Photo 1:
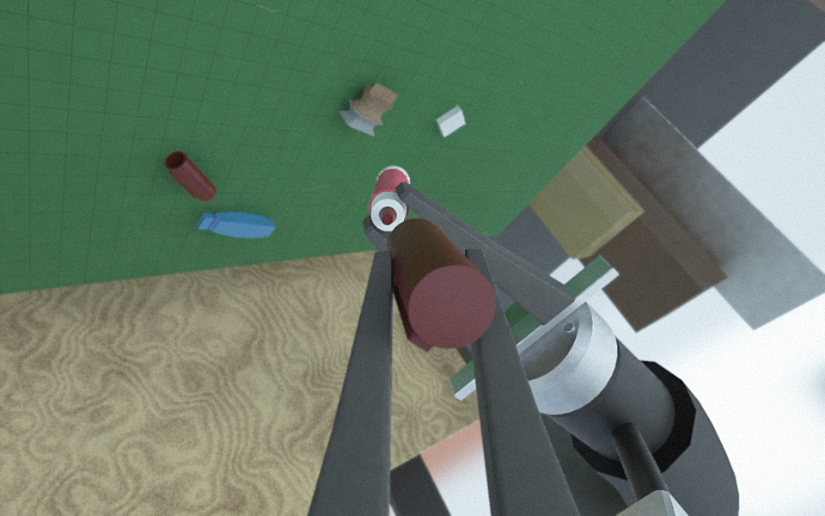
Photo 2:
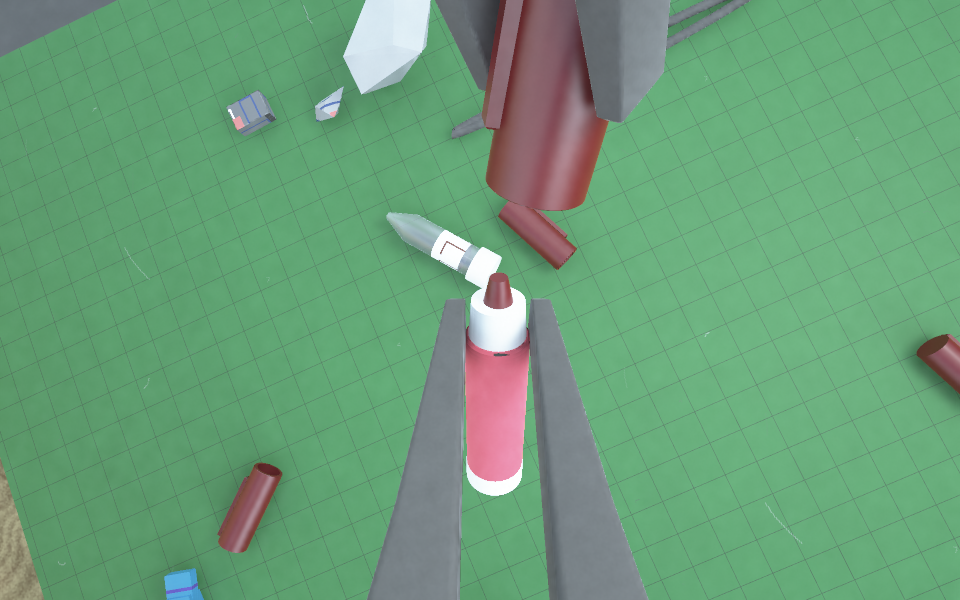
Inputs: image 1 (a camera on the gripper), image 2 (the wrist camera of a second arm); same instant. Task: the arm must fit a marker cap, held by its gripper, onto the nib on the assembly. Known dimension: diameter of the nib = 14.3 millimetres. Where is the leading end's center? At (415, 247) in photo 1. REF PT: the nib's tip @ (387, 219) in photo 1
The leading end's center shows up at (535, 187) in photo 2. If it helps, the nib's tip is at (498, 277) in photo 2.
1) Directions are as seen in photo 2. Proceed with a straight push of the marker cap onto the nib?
Not yet. Tilt the marker cap's back end 9.4° left, pivoting on its leading end. Move the marker cap 6.7 mm left and 8.1 mm farther from the camera. Then push it straight on.
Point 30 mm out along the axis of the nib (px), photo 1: (382, 246)
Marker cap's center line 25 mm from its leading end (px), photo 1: (429, 269)
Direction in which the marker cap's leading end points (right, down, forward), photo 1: [-0.14, -0.27, 0.95]
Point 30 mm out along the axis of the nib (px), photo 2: (501, 148)
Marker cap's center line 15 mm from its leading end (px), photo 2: (554, 107)
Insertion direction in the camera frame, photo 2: [0.00, 0.82, 0.57]
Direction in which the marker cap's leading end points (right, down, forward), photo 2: [-0.16, 0.79, 0.59]
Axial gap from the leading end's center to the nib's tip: 25.5 mm
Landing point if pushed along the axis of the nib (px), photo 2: (528, 298)
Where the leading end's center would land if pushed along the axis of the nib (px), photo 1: (414, 224)
